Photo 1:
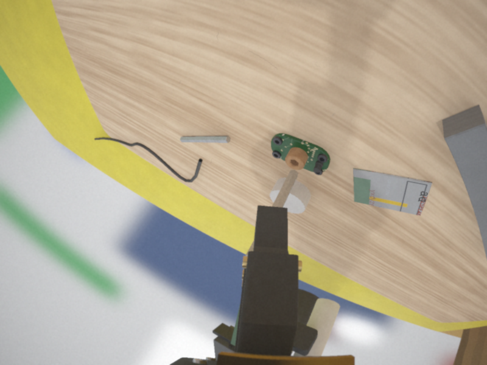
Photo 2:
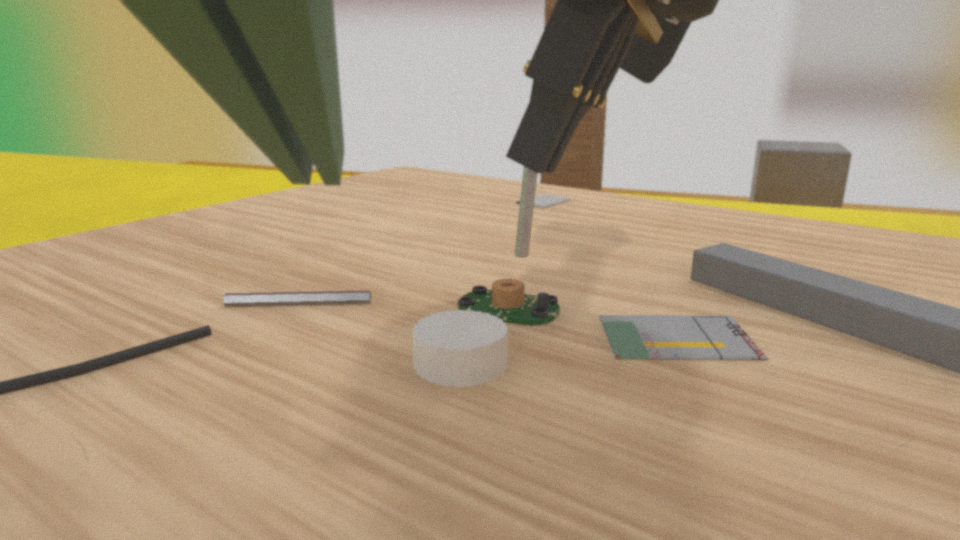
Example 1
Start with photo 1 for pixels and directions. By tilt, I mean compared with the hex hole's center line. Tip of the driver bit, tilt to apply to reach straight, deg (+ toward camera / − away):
9.7°

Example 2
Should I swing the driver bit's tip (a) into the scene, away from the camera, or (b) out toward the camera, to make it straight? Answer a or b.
b

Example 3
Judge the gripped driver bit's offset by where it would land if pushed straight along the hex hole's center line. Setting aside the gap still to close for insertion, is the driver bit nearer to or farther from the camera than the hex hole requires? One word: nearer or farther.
nearer

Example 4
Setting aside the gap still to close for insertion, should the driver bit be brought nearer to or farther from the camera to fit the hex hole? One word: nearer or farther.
farther

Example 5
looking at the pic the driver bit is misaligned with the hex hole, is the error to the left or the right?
to the right

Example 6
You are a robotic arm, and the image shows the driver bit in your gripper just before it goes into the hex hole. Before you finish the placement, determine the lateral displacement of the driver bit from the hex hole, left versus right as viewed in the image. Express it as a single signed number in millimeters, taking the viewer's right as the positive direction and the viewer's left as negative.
+2.7 mm
